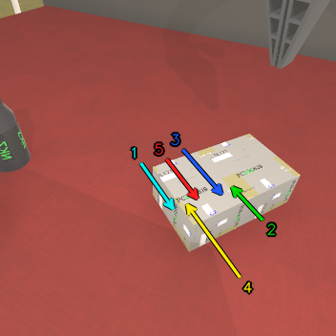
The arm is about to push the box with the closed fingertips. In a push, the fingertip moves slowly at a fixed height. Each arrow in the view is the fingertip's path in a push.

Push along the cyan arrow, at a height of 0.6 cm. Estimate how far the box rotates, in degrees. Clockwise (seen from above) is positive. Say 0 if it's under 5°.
-25
